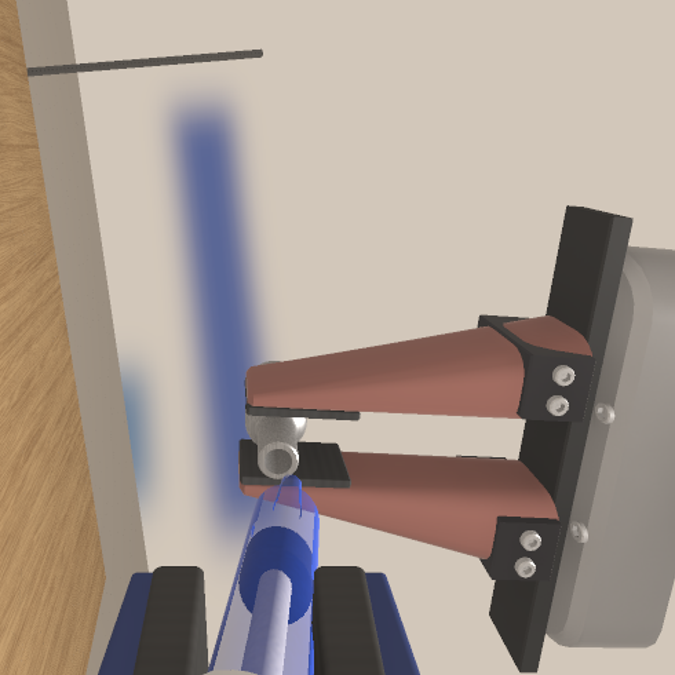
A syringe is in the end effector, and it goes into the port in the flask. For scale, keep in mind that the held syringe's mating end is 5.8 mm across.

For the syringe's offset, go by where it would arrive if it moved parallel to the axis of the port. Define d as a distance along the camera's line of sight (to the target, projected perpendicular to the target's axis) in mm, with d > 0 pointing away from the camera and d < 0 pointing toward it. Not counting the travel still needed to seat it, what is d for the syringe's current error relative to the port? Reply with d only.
-2

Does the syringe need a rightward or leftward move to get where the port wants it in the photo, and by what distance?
Leftward, 3 mm

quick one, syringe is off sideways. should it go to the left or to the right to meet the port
to the left

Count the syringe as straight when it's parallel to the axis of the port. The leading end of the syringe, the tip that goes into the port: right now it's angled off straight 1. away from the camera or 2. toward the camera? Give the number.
1

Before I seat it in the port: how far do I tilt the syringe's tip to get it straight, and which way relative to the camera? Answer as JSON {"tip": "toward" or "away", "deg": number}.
{"tip": "toward", "deg": 14}

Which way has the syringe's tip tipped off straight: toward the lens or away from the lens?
Away from the lens, by 14°.

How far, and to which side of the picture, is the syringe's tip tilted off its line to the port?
7° to the right

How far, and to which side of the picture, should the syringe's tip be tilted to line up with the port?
7° to the left

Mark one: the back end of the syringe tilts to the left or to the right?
left
